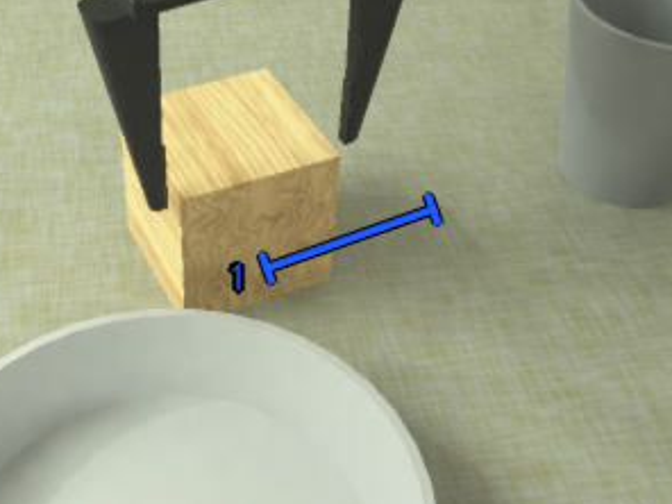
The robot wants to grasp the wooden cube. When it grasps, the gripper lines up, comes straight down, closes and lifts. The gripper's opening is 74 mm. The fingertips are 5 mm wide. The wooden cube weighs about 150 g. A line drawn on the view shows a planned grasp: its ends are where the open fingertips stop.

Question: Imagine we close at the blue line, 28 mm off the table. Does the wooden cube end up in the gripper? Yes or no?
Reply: No
